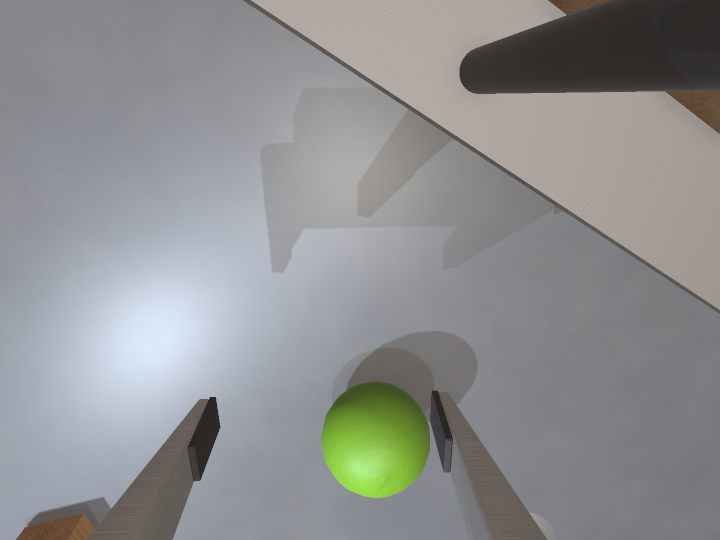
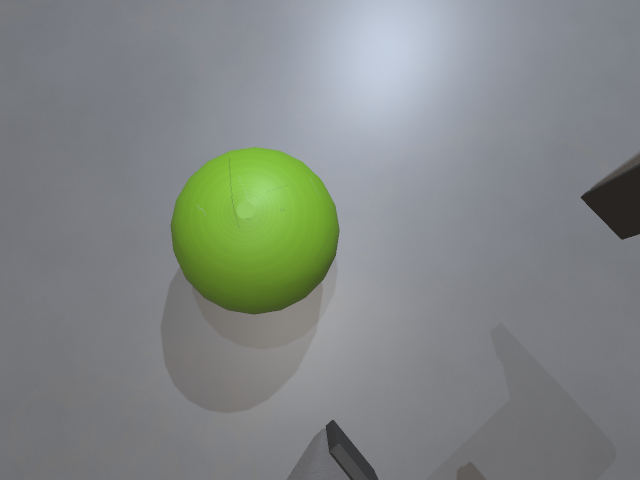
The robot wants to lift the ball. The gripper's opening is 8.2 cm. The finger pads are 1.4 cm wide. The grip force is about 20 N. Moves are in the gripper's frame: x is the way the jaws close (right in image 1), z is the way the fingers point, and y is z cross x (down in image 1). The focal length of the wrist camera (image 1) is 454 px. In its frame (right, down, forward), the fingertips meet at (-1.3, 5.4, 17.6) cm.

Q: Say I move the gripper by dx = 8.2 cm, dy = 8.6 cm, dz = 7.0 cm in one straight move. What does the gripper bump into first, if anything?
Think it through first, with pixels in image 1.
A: Path of the gripper's tip: (325, 408) to (470, 447)
Height above the table: 9.1 cm to 2.1 cm
After 7.9 cm, a finger hits the ball at (342, 448).
Answer: The ball
